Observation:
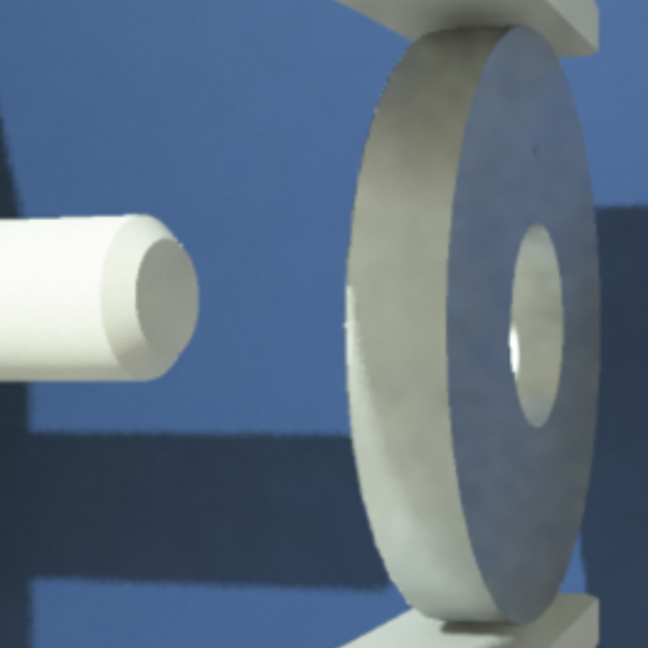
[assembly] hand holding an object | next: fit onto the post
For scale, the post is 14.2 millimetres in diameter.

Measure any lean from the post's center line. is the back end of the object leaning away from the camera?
yes

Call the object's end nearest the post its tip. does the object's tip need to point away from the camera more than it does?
yes

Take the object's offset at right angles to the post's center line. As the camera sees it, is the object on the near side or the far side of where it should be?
the far side

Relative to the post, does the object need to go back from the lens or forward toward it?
Forward toward the lens, 2.3 mm.

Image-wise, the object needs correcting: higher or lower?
Higher
